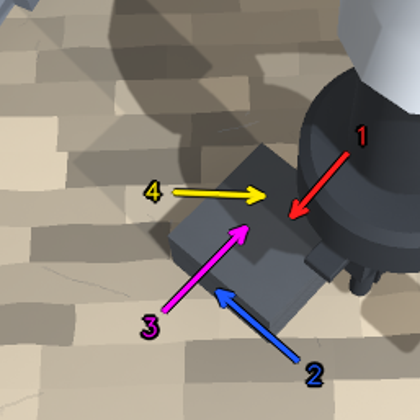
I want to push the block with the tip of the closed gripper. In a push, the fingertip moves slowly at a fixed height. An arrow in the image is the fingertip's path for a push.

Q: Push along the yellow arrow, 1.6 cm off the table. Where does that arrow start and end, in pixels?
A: From (175, 192) to (262, 195)

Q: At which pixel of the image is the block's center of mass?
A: (265, 242)

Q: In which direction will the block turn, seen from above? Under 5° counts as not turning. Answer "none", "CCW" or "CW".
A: CW
